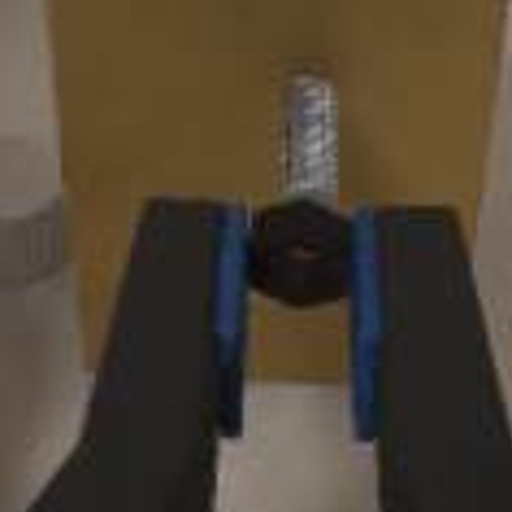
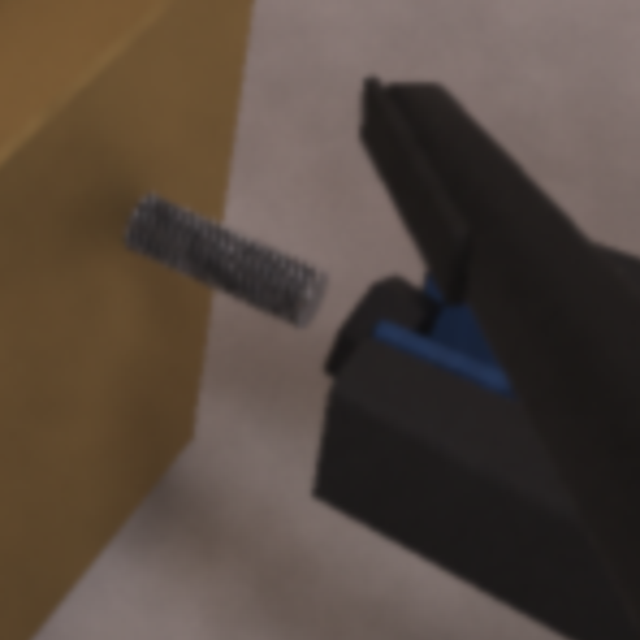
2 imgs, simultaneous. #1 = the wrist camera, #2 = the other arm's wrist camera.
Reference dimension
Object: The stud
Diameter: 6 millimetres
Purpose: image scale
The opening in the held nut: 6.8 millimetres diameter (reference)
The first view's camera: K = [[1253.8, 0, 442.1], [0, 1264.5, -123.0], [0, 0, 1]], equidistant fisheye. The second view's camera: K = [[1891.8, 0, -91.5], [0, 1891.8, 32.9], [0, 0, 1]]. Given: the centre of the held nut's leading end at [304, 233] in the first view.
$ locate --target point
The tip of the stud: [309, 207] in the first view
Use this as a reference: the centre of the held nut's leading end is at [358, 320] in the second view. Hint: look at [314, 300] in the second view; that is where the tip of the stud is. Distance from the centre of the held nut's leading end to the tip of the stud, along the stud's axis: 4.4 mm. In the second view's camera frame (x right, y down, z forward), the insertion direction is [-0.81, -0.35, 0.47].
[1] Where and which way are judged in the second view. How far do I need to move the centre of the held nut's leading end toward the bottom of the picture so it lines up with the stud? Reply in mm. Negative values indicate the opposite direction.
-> 0.0
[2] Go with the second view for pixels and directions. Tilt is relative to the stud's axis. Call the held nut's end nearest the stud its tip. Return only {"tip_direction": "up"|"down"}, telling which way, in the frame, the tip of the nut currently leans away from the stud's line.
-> {"tip_direction": "up"}
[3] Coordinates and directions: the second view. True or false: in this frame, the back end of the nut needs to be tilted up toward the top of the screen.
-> True
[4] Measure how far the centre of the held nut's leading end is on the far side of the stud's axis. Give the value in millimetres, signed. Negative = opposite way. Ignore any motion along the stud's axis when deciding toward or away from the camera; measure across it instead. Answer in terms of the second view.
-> -0.7
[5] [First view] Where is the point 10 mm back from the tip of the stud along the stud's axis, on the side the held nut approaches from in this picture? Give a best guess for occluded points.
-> [309, 278]
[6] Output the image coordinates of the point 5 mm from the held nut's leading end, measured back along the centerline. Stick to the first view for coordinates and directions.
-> [298, 273]
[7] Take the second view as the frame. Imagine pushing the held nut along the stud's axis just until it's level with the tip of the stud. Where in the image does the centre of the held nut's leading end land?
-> [312, 299]
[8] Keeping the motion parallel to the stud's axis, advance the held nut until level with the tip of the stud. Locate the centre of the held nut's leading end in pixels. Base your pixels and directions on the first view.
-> [305, 203]
